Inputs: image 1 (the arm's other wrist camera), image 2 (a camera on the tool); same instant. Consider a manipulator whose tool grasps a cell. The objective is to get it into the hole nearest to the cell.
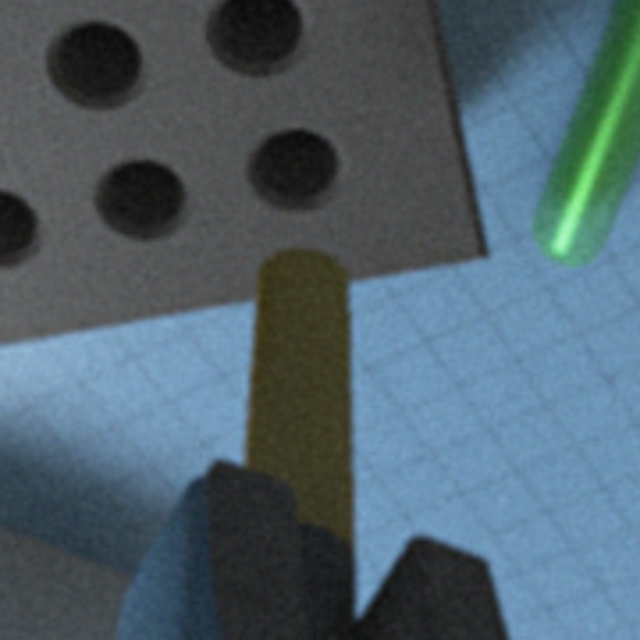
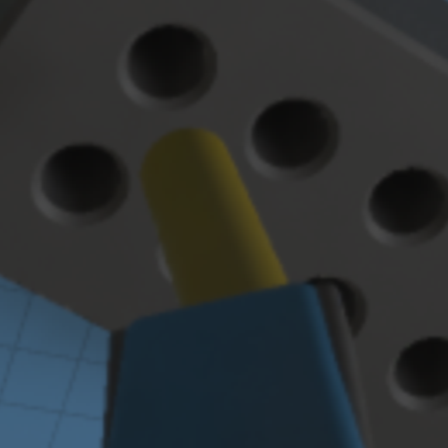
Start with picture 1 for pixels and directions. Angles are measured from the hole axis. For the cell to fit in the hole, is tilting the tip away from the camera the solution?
Yes

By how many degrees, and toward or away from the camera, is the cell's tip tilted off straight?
6 degrees, toward the camera.

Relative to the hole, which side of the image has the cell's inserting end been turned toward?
Right

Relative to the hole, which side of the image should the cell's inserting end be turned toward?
Left
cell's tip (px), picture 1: (303, 280)
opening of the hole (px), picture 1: (297, 169)
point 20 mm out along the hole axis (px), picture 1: (302, 270)
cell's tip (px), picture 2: (184, 167)
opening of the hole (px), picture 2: (167, 66)
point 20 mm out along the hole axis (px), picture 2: (184, 157)
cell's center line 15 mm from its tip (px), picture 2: (216, 251)
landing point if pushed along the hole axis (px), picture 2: (166, 67)
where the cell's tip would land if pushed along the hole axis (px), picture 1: (298, 168)

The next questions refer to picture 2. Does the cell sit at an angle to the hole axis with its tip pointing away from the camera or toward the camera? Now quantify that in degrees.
away, 1°
